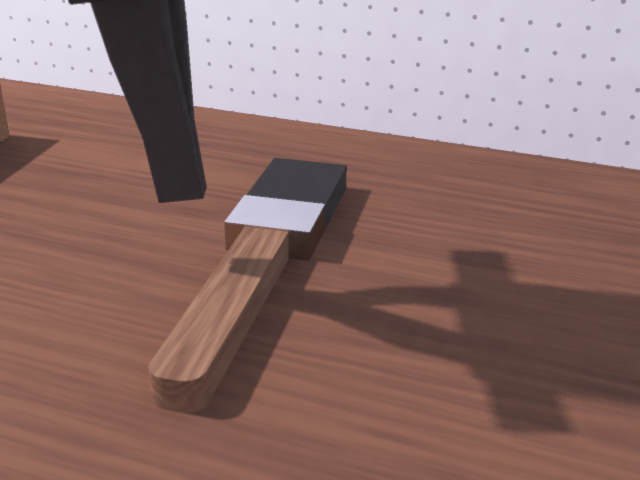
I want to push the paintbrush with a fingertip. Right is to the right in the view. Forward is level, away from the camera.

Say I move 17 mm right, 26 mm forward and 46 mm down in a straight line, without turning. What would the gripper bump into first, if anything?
The paintbrush
